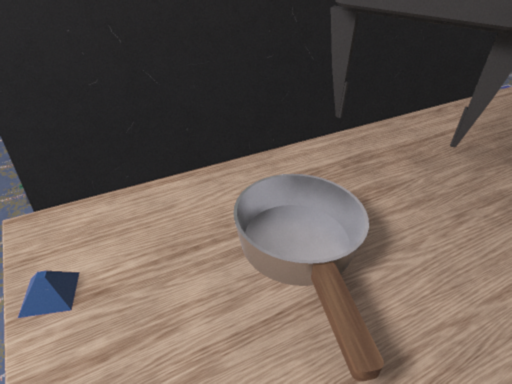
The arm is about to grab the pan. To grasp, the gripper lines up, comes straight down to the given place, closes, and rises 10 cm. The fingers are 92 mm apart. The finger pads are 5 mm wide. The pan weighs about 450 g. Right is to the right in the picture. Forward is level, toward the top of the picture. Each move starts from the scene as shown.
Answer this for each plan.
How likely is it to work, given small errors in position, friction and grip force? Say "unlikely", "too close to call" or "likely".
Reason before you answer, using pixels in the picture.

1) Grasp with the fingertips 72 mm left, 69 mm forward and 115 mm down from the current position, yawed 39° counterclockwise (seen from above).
Open fingertips: (253, 189) and (328, 184)
Their height above the table: 30 mm
Way in: clear.
The fingers overlap it by 12 mm from their tips.
They meet a corner or a slope.
That's too steep for friction to hold.
Answer: unlikely

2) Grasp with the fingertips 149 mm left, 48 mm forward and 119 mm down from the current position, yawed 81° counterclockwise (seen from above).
Open fingertips: (196, 219) and (250, 181)
Their height above the table: 26 mm
Way in: clear.
Between the pads: nothing. They close 16 mm to the side of it.
Answer: unlikely
